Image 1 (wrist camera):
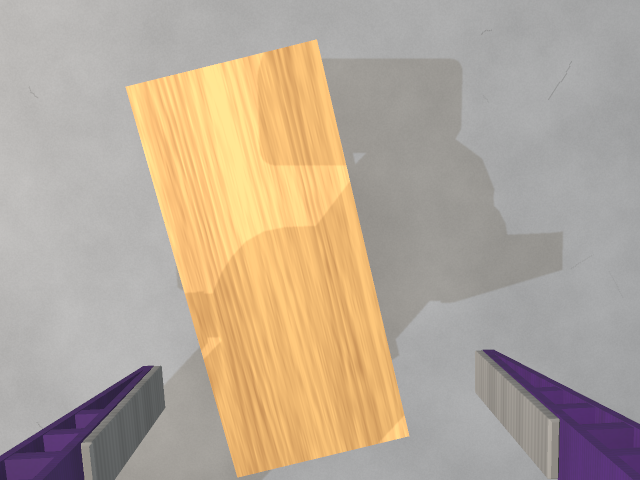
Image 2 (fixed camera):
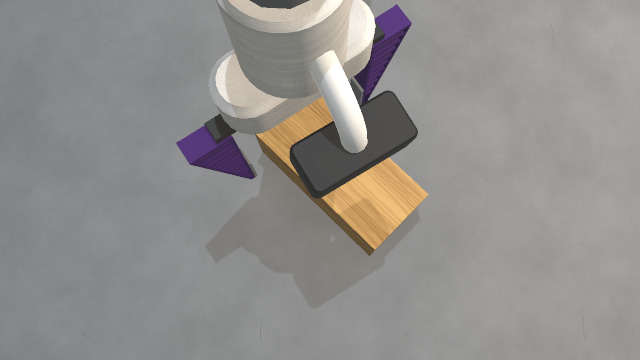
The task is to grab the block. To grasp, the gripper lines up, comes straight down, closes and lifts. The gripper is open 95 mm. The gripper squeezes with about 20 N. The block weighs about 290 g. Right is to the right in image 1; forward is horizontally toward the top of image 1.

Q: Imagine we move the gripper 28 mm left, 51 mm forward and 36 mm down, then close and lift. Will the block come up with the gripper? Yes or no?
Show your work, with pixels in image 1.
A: Open fingertips: [118, 214] and [368, 203]
Their height above the table: 35 mm
Way in: clear.
The fingers overlap it by 22 mm from their tips.
Width at the pads: 66 mm
Once gripped, the pads press on it about 15° from head-on.
Weight: about 290 g
Center of mass: [281, 257], 20 mm horizontally from the middle of where it's gripped
The pads can hold that.
Answer: Yes
